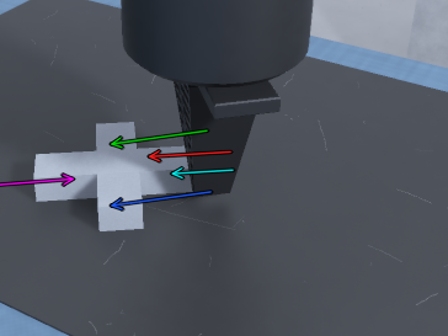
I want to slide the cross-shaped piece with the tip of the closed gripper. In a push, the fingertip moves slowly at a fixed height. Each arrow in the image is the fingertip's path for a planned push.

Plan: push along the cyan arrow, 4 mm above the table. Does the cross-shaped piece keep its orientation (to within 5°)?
Yes.
